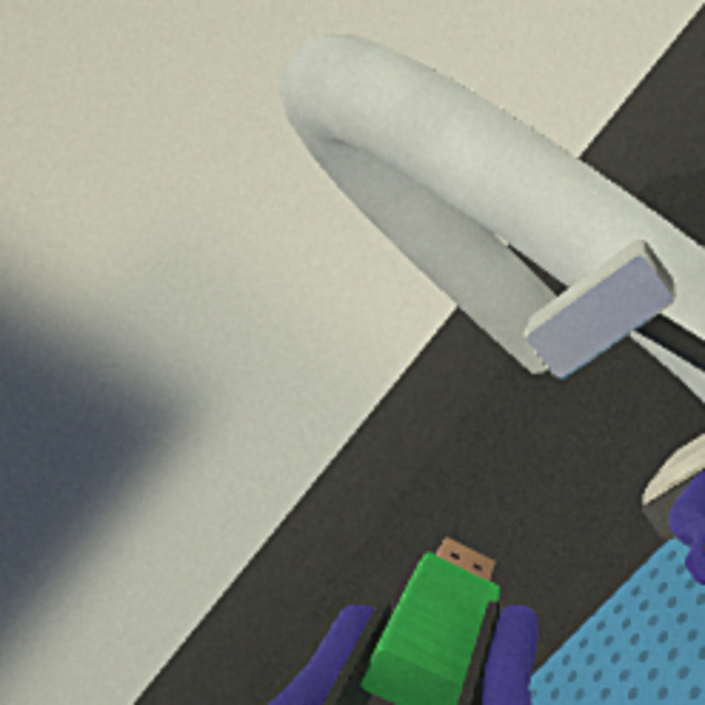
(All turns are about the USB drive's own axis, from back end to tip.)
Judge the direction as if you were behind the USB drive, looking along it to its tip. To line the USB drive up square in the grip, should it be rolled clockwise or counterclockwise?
Counterclockwise

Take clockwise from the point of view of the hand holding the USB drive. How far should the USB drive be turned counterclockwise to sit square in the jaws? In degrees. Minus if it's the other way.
30.2
